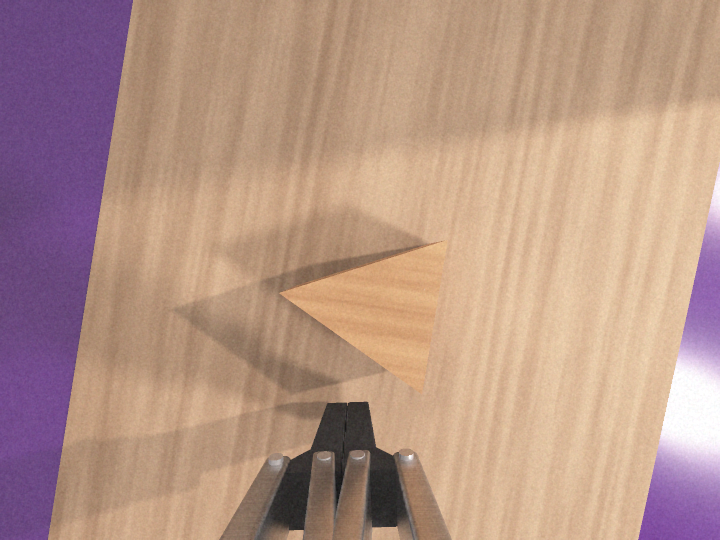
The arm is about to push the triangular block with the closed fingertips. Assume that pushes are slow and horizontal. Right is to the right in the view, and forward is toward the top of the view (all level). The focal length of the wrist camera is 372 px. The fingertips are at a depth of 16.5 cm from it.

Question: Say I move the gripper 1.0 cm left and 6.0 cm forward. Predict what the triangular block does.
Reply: It slides, and turns clockwise by about 30° (seen from above).

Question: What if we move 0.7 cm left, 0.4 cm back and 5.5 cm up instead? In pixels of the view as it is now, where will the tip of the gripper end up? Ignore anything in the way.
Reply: (318, 518)

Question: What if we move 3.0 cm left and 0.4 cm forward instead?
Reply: (281, 412)

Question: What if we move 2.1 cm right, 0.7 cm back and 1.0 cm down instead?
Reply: (393, 426)
